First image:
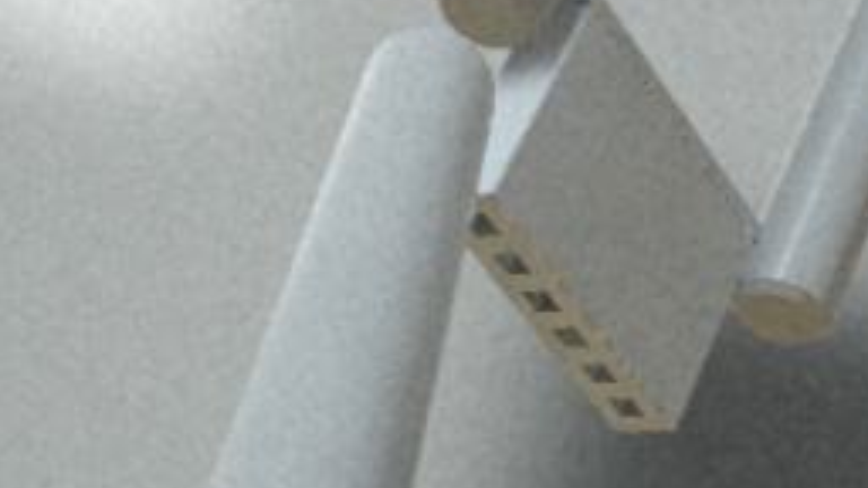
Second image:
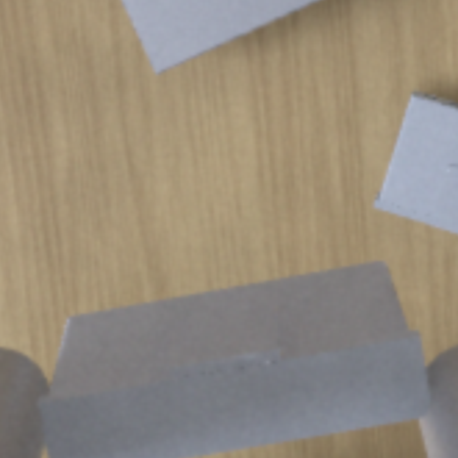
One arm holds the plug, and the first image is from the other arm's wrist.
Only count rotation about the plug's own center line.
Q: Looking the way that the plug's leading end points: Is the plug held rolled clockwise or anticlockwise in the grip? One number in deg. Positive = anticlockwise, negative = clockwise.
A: 10
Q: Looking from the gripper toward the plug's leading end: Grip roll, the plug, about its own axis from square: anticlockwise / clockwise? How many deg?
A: anticlockwise, 10°
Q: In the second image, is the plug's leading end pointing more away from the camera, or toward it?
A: away
